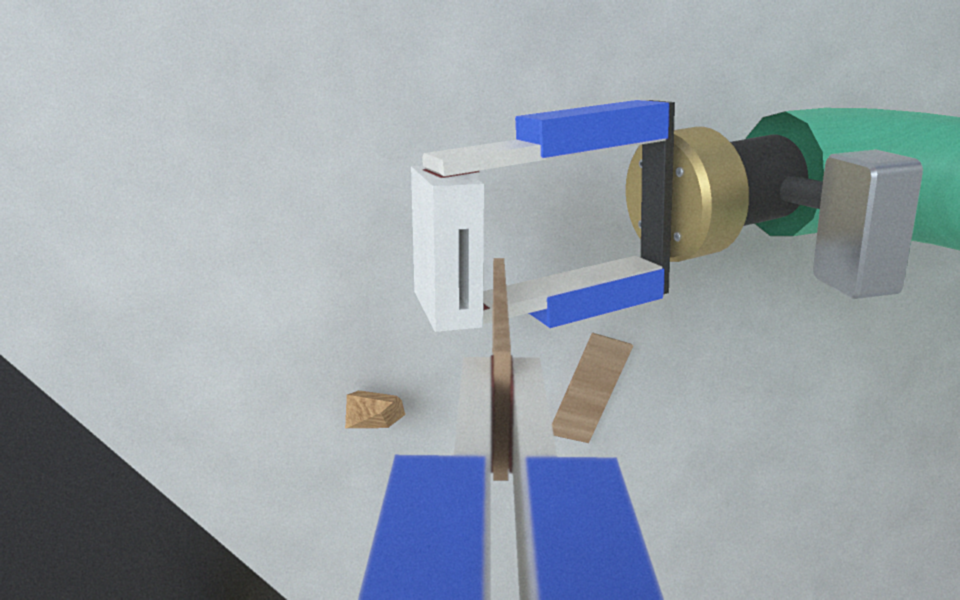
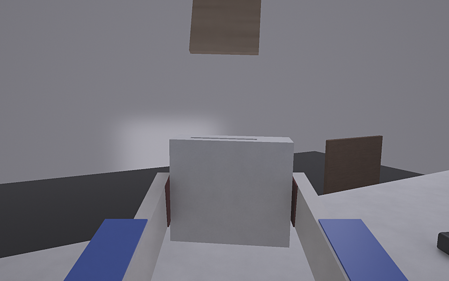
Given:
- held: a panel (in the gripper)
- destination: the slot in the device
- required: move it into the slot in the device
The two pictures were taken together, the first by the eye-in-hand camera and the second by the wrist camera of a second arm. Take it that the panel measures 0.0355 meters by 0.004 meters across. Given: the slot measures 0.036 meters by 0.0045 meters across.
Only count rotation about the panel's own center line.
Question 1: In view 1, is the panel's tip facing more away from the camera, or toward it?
away
